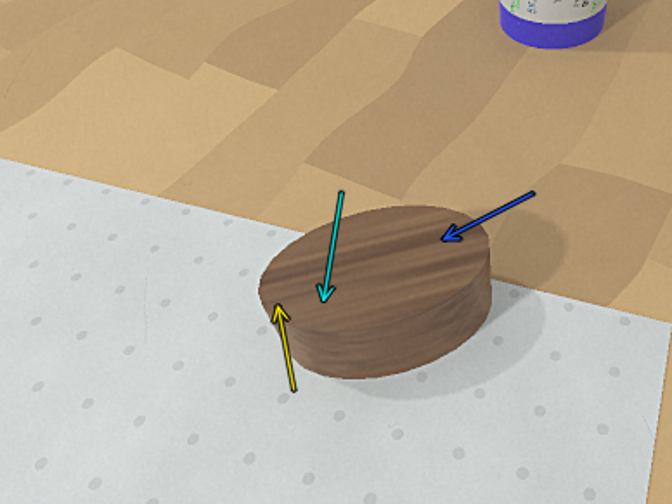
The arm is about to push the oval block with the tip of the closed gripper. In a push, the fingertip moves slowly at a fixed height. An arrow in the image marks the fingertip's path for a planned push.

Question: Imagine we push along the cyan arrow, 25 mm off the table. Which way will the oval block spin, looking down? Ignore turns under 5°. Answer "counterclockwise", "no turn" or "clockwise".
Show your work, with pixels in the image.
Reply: The push goes from (341, 192) to (323, 300).
In the image, it goes mostly down.
The center of mass is at (384, 290). Projected to the push's height, it's at (380, 275).
The push's line passes left of the center of mass.
Pushing down, left of the center of mass, turns it counterclockwise.
Answer: counterclockwise
